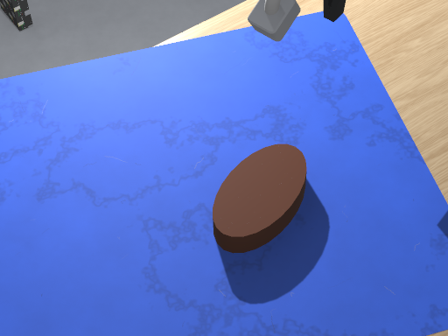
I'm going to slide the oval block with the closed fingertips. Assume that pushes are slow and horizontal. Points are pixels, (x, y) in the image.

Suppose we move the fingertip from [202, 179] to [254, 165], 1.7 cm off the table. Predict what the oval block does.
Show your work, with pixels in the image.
In the image, it goes mostly right.
The center of mass is at [260, 196].
The push's line passes above the center of mass.
Pushing right, above the center of mass, turns it clockwise.
Answer: It slides, and turns clockwise by about 15° (seen from above).
